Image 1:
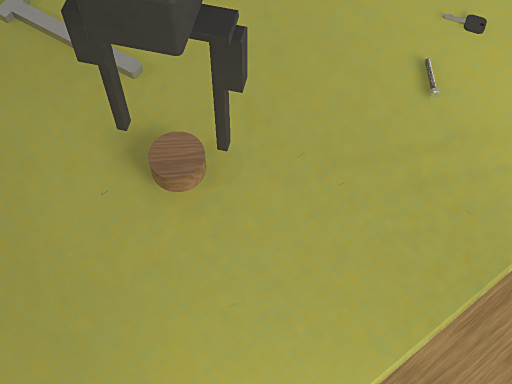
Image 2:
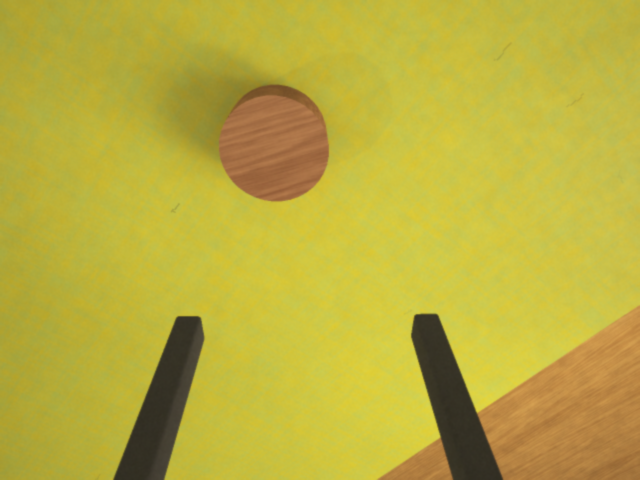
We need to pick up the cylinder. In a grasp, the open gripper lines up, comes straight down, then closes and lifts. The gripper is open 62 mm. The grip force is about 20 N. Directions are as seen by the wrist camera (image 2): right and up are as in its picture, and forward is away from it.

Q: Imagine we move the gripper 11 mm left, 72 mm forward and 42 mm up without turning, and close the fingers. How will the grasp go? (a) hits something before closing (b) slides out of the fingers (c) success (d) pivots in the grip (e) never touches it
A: e

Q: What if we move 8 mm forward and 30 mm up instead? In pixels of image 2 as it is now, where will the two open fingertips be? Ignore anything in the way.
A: (209, 227) and (407, 226)

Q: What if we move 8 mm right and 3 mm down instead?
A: (231, 339) and (440, 337)

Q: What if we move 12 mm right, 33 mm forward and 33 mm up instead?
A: (260, 221) and (425, 220)

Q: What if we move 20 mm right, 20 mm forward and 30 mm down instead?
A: (278, 405) and (459, 402)

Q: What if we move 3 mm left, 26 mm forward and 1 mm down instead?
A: (214, 316) and (387, 314)

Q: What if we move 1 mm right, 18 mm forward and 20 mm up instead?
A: (220, 258) and (403, 257)

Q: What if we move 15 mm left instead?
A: (151, 328) and (361, 326)

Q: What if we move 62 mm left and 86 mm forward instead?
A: (125, 292) and (251, 291)
